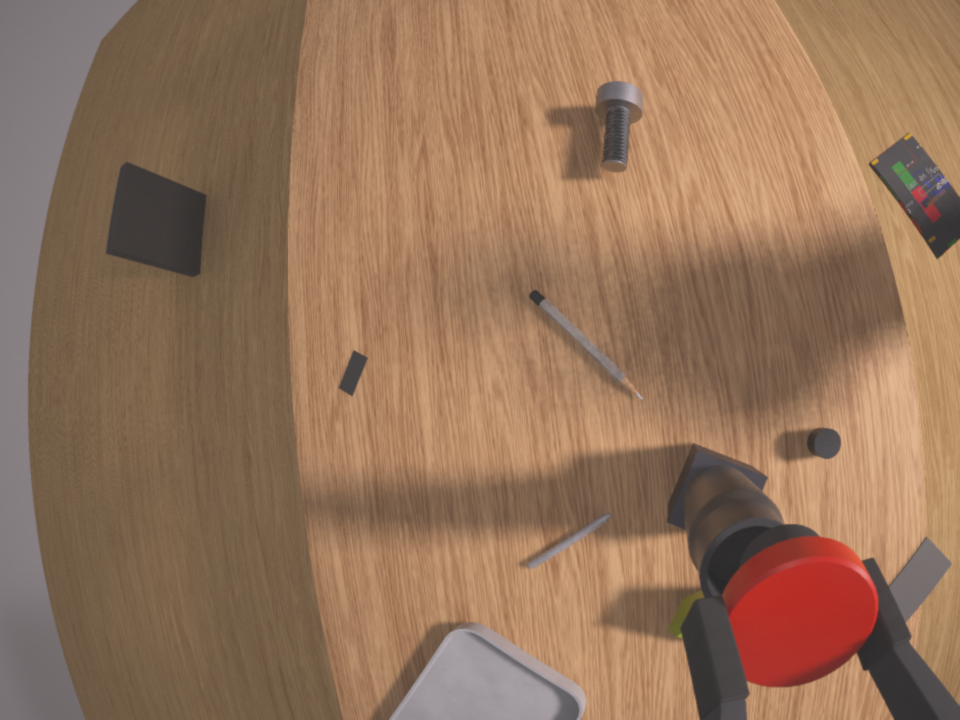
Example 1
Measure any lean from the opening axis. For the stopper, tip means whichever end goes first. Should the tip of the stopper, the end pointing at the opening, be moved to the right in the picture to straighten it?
No
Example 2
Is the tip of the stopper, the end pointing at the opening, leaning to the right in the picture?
Yes
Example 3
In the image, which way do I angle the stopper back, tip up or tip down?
Tip down
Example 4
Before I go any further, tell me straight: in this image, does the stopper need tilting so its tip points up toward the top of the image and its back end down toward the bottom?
No
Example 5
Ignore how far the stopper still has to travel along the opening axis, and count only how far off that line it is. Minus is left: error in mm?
7.2 mm
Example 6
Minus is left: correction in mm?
-7.2 mm
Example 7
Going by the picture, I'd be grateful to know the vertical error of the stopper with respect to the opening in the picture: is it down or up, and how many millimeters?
Up, 6.4 mm
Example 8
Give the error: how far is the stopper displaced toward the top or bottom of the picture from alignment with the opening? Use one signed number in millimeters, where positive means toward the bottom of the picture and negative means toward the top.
-6.4 mm
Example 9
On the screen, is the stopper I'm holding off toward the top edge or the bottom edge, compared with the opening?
top
